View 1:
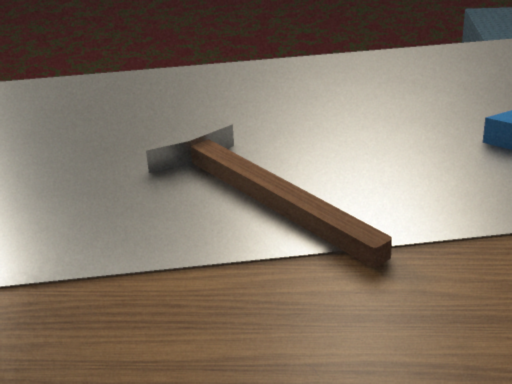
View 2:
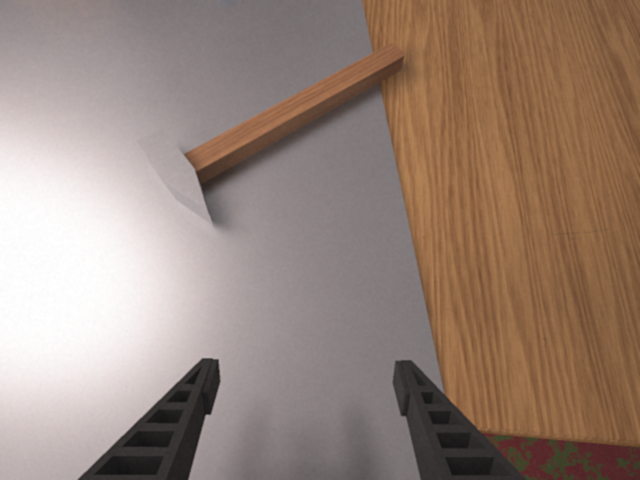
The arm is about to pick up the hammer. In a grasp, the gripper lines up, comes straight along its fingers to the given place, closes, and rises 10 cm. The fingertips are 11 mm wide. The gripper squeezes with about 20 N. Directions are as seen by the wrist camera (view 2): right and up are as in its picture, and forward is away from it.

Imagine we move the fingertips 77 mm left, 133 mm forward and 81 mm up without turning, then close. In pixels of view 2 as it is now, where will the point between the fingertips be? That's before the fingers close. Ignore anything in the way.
(205, 199)

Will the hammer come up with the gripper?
Yes.

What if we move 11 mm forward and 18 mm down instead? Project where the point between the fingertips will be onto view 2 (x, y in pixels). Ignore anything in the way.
(308, 405)

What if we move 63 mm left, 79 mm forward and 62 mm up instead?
(204, 223)
